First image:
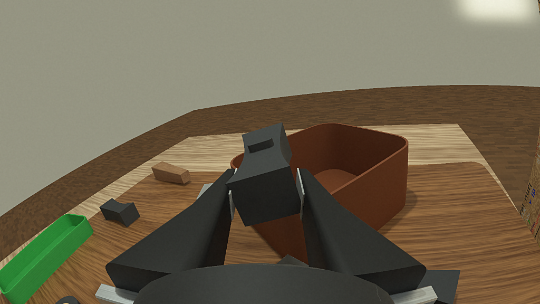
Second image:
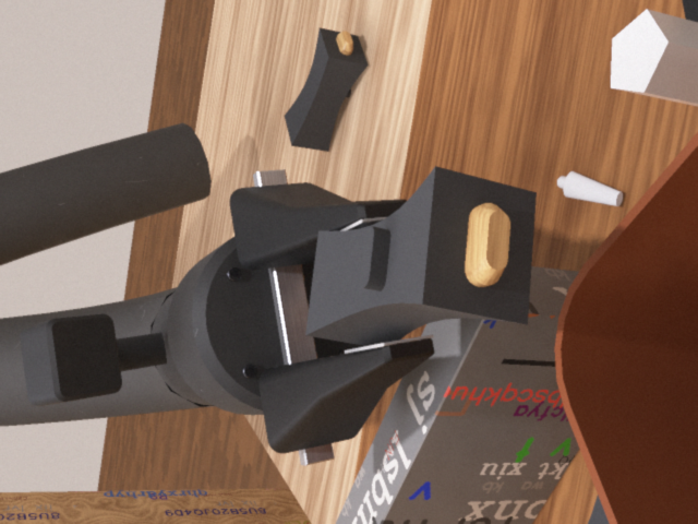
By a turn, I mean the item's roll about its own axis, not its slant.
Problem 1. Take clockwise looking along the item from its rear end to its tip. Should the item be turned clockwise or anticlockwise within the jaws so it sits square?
Clockwise
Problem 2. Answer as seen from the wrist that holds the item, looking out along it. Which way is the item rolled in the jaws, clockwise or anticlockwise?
Anticlockwise
